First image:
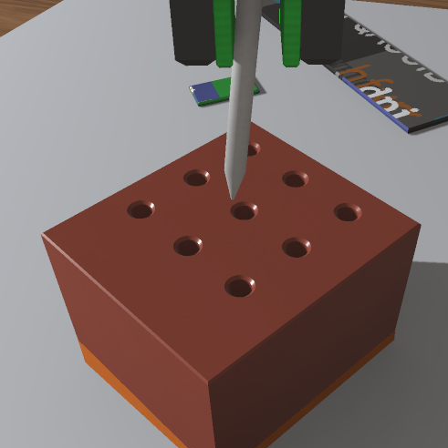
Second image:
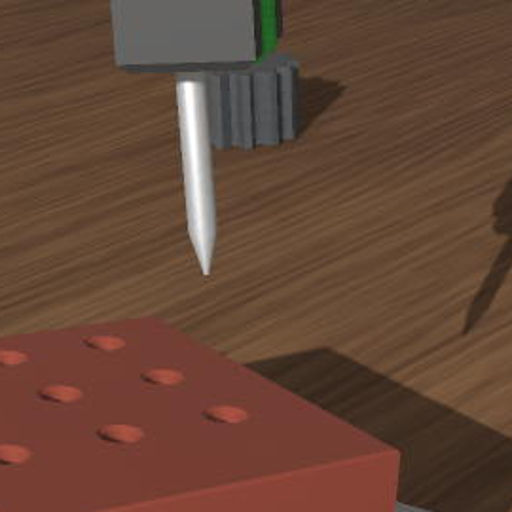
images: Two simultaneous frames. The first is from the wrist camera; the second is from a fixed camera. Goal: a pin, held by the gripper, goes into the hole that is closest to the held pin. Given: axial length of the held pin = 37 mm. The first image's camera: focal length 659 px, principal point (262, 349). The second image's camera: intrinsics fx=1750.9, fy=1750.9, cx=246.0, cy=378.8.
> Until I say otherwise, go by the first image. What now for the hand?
Swing the pin's rear end 6.7° to the left and 8.7° toward the viewer, pivoting on its leading end. Shift the pin 1 mm to the right and 3 mm toward the viewer. Then guide it straight in.
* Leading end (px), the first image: (232, 199)
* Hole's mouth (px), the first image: (239, 286)
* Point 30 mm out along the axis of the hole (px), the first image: (234, 145)
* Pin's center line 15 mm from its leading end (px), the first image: (240, 110)
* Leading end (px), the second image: (206, 274)
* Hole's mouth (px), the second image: (225, 414)
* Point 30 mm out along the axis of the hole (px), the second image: (239, 172)
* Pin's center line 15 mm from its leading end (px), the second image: (196, 147)
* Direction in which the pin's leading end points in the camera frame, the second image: [0.08, 0.98, 0.21]
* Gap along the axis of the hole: 18 mm
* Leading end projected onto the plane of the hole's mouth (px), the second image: (198, 413)
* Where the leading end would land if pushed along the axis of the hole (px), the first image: (235, 273)
